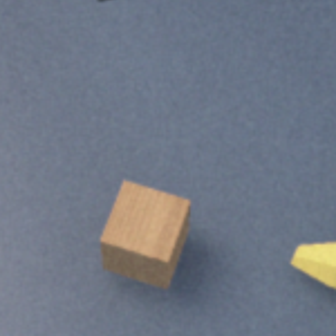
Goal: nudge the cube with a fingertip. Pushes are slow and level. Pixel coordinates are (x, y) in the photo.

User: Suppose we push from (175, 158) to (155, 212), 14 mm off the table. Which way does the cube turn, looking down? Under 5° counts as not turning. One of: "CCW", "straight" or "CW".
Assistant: straight
